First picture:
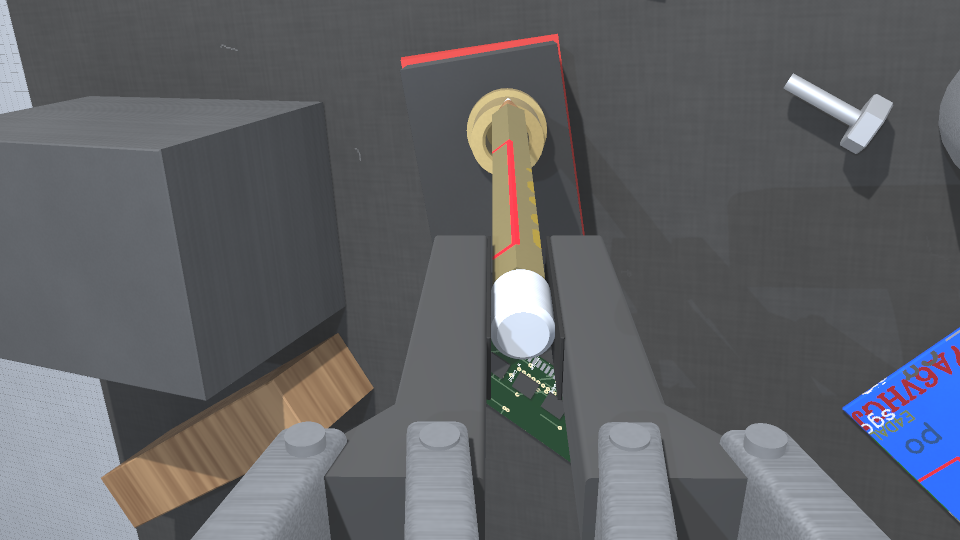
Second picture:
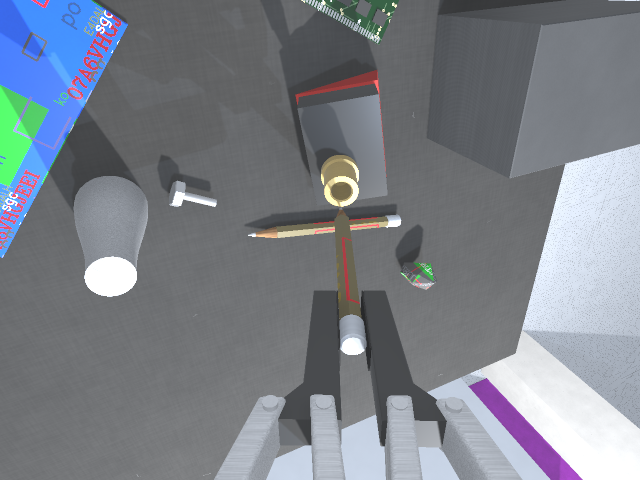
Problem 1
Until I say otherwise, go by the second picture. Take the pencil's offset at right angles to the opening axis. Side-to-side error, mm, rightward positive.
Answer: -1.2 mm
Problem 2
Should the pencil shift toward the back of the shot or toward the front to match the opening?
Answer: Toward the front
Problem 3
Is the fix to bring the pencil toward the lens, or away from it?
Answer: Toward the lens, 12.0 mm.
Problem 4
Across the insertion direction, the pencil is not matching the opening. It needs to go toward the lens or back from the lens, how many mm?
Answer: Toward the lens, 12.0 mm.
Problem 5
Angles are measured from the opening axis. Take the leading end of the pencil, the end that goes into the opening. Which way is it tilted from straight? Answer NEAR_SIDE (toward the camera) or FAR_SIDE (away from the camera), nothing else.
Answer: FAR_SIDE
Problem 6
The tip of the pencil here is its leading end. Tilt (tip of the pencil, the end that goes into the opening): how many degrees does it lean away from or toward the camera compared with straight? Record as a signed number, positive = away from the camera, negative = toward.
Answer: 9°
